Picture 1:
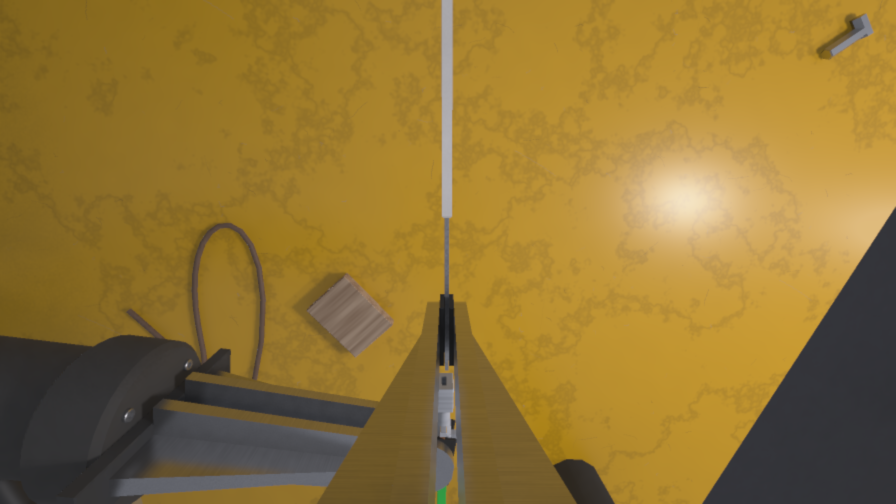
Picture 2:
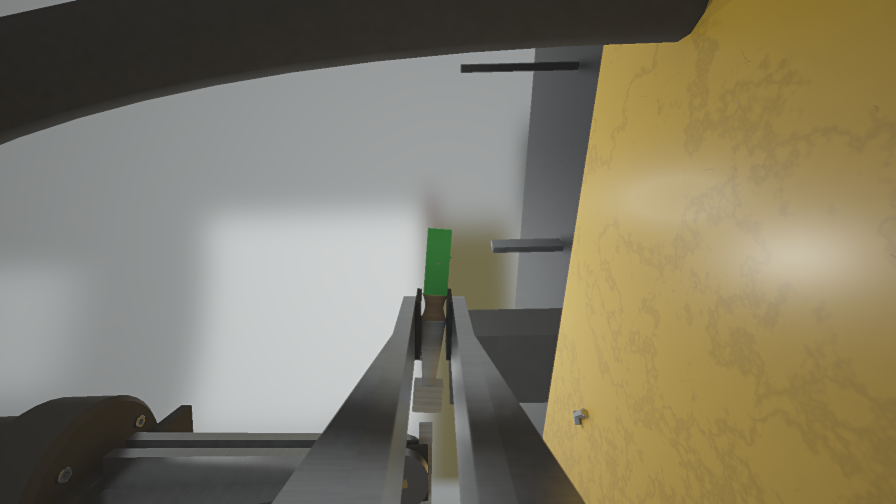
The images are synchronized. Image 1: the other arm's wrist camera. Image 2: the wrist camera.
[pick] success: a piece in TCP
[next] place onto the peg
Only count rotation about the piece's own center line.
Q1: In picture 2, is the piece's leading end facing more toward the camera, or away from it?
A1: away

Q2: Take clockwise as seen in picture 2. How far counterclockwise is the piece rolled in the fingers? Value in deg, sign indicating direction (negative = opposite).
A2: 0
